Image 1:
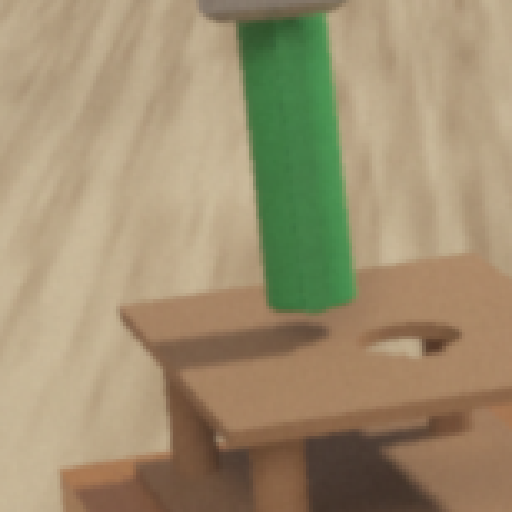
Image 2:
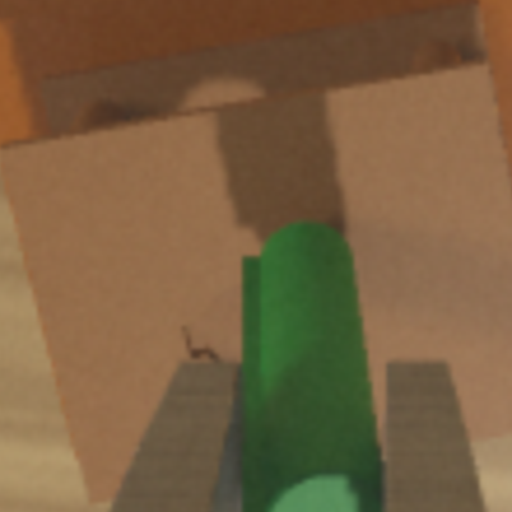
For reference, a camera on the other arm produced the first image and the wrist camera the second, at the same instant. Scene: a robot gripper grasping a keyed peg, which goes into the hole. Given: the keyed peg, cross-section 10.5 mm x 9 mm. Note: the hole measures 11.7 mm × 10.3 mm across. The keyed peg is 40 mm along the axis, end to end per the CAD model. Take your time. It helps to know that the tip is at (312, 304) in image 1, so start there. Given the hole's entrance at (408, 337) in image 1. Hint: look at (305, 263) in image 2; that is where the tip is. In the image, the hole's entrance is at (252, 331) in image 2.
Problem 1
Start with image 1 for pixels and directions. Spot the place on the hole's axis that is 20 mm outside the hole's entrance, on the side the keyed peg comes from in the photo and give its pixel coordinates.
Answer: (393, 136)
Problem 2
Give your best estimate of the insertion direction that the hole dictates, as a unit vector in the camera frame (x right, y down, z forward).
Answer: [0.09, 0.97, 0.22]
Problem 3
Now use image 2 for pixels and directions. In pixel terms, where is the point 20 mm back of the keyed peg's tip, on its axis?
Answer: (315, 378)
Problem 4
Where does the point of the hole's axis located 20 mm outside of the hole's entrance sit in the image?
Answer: (230, 456)
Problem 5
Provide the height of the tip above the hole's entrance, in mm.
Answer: 2.8
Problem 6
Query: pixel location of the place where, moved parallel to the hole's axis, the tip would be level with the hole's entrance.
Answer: (307, 249)
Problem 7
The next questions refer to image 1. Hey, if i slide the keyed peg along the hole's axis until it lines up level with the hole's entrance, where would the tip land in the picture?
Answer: (314, 331)
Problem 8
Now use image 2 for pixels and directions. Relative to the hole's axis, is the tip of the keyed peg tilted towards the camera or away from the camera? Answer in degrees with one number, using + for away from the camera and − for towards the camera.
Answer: 1.8
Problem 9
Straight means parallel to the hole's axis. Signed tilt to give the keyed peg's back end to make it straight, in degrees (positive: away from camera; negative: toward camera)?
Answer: +1.8°
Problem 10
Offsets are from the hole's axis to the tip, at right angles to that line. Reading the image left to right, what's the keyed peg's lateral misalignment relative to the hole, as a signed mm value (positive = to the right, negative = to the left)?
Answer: +4.1 mm
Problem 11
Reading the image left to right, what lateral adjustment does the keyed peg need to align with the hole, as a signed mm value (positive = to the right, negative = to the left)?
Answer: -4.1 mm
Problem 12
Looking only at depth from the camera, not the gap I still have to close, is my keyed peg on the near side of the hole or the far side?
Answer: It's on the near side.
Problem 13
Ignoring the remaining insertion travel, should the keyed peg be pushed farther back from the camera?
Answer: Yes.
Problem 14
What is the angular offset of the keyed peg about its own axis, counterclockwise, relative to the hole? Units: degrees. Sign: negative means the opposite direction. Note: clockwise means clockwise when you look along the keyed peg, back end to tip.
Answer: -10.6
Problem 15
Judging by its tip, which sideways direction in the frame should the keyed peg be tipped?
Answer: Right
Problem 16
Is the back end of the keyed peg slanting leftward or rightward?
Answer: It slants rightward.
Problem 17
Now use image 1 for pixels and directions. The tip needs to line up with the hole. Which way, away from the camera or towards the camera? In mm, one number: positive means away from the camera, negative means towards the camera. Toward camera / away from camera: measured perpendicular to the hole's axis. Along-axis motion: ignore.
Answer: -4.7
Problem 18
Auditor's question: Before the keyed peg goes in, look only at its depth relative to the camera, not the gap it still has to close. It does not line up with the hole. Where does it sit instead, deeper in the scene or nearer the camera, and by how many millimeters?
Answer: Deeper in the scene, 4.7 mm
